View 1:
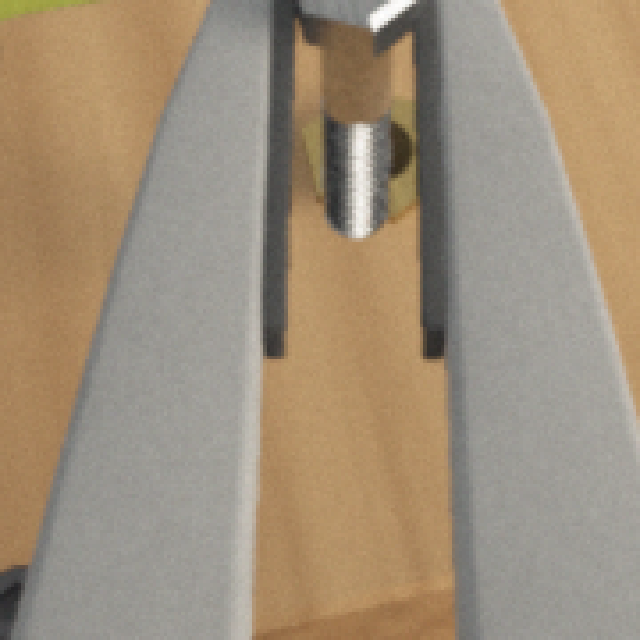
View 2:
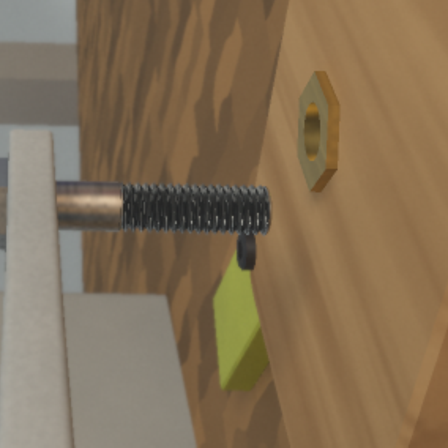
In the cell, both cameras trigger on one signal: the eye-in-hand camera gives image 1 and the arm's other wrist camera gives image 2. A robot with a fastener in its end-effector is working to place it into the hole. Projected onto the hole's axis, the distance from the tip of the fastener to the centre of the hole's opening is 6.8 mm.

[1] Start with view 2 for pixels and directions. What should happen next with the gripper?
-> Move the fastener 9.6 mm up in the image and 5.4 mm farther from the camera. Then guide it straight in.
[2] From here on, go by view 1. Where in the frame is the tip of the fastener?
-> (356, 210)
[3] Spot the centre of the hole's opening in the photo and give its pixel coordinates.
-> (376, 149)
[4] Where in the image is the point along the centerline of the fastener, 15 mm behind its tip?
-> (356, 113)
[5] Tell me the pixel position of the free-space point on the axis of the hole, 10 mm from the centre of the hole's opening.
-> (377, 88)
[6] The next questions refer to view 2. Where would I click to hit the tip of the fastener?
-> (266, 210)
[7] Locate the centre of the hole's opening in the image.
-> (311, 131)
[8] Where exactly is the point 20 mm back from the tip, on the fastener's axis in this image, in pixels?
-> (96, 206)
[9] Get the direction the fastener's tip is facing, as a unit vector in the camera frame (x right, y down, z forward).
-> [1.00, 0.03, 0.02]
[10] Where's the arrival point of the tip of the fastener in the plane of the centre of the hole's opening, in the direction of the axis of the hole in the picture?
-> (324, 211)
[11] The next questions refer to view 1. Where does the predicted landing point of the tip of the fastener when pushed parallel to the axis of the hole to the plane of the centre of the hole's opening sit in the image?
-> (355, 250)
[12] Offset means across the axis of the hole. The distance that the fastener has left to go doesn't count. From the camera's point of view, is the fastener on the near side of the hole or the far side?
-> The near side.
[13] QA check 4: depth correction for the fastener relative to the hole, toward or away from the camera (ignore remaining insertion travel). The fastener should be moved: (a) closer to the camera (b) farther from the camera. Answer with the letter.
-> b
